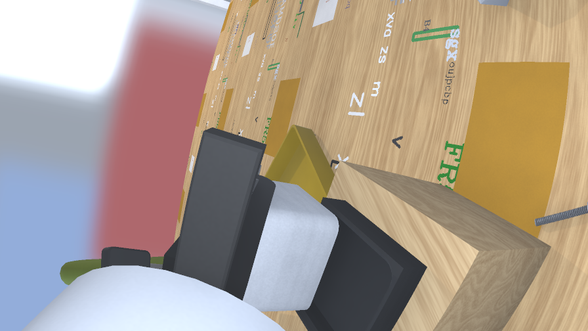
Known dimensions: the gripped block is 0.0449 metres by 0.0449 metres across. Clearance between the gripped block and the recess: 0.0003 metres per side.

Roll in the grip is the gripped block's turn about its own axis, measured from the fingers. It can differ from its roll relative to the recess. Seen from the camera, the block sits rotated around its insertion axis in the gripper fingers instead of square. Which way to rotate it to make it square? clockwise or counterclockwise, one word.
clockwise
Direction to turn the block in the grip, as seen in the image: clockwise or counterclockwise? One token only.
clockwise
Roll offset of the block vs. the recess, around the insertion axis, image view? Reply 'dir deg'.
ccw 3
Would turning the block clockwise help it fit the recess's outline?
Yes.
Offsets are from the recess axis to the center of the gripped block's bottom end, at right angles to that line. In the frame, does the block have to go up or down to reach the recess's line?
It has to go down in the frame.
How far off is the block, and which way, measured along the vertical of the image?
17.1 mm toward the top
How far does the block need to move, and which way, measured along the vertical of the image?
17.1 mm toward the bottom
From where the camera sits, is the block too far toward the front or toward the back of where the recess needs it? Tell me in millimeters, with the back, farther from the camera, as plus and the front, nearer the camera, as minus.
+24.5 mm
